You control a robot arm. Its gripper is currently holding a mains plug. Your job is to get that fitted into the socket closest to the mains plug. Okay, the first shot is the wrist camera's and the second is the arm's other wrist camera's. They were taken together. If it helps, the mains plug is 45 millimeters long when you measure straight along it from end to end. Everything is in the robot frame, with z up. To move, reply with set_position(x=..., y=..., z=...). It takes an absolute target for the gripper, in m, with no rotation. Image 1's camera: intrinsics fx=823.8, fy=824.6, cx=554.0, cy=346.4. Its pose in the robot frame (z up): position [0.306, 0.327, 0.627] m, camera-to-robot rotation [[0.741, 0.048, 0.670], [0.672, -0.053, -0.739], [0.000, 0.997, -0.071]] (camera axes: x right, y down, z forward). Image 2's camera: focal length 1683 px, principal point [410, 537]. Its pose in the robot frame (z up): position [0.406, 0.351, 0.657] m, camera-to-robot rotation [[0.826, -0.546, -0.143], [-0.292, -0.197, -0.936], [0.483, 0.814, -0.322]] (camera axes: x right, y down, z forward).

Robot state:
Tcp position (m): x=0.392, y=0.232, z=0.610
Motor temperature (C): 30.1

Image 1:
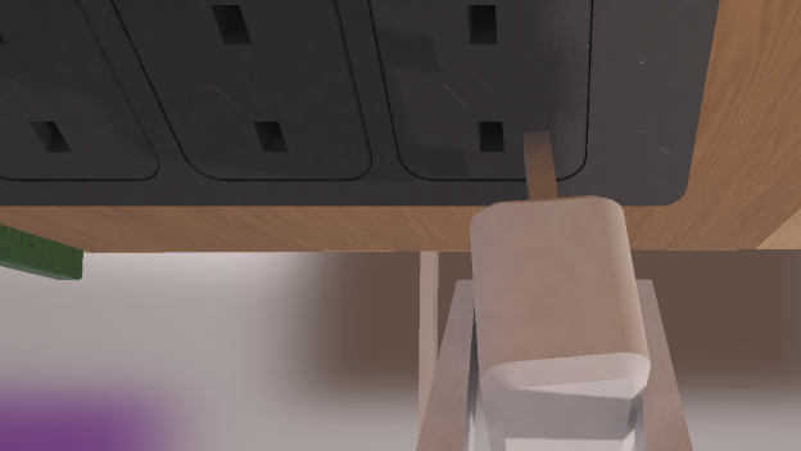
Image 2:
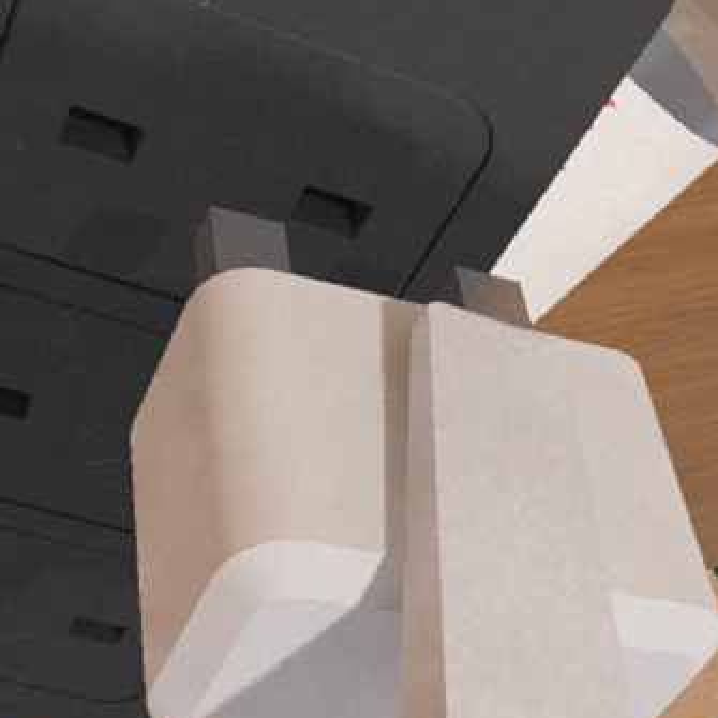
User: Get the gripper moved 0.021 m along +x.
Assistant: set_position(x=0.413, y=0.232, z=0.610)
